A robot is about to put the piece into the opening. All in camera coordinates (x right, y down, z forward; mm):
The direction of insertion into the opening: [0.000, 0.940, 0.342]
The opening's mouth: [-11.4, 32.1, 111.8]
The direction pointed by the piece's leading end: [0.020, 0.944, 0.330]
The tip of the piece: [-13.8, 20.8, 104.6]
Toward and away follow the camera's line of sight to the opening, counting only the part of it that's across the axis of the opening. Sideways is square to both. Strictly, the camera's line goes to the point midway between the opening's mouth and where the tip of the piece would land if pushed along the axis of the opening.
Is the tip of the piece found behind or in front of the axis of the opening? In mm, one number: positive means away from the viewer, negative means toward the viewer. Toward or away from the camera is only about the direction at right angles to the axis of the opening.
-2.6
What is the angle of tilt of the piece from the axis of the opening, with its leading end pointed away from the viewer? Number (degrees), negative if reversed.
-1
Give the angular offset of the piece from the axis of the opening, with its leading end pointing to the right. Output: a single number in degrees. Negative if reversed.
1
